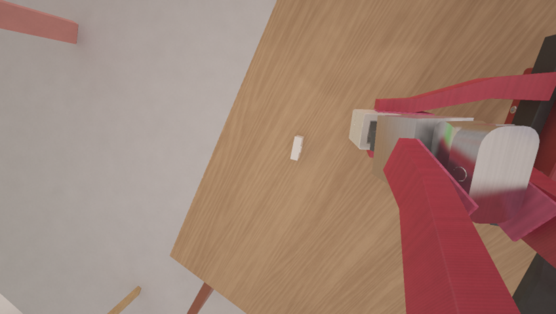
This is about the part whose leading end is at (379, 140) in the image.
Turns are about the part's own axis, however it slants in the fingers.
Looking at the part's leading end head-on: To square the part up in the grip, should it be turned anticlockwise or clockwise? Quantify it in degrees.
Anticlockwise, 3°
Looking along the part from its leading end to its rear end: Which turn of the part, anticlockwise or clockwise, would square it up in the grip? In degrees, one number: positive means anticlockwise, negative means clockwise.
+3
